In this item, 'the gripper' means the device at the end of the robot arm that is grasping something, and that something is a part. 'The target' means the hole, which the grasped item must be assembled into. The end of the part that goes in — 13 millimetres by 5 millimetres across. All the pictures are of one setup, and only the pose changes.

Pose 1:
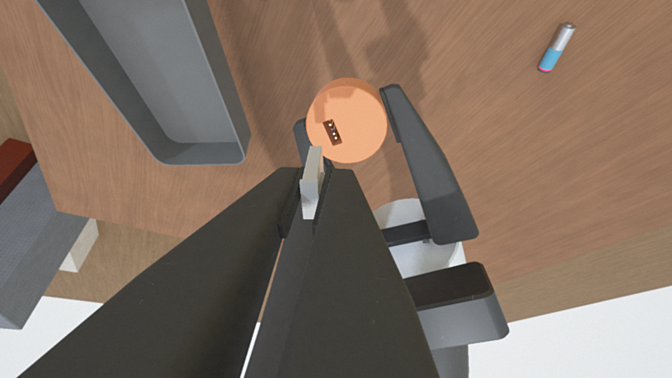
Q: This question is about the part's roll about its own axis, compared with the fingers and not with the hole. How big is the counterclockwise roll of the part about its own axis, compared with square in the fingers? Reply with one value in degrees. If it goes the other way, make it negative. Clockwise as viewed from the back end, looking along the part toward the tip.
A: 0
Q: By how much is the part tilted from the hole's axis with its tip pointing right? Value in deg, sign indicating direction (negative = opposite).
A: -4
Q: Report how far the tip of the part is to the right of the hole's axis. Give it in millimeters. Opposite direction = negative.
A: -3.2

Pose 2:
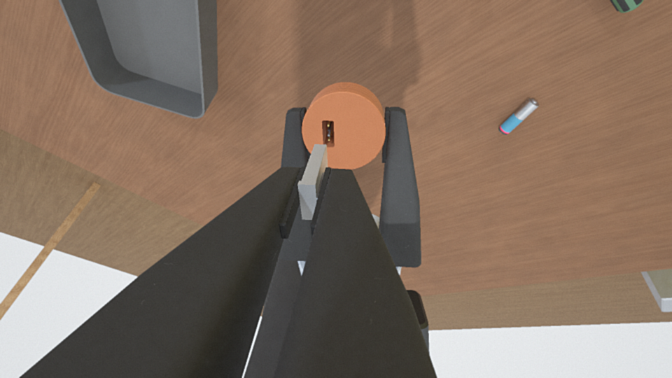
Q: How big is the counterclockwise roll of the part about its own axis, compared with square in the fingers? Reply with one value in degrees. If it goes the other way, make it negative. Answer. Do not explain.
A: 0
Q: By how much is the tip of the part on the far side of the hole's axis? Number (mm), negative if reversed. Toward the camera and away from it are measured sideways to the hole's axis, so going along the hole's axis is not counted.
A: +0.1
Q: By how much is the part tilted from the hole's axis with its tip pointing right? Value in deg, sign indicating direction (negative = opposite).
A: 0
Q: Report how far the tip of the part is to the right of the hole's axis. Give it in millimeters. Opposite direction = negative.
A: +0.2

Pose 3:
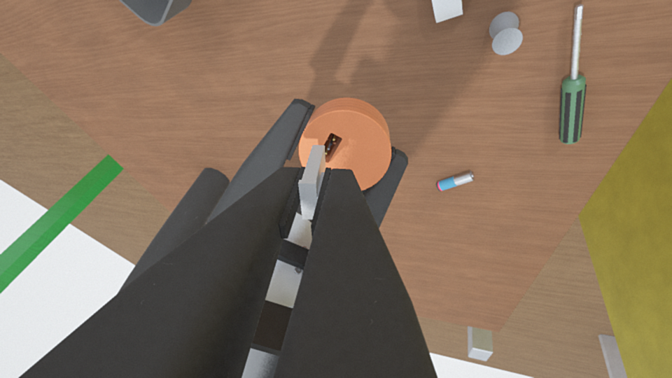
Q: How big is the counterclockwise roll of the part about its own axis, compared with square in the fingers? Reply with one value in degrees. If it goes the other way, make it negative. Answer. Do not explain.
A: 0
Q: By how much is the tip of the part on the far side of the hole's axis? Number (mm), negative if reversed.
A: +2.8
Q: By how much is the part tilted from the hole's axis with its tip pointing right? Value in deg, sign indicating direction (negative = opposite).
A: -2
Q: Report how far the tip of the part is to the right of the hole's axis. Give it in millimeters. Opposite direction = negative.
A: -2.8
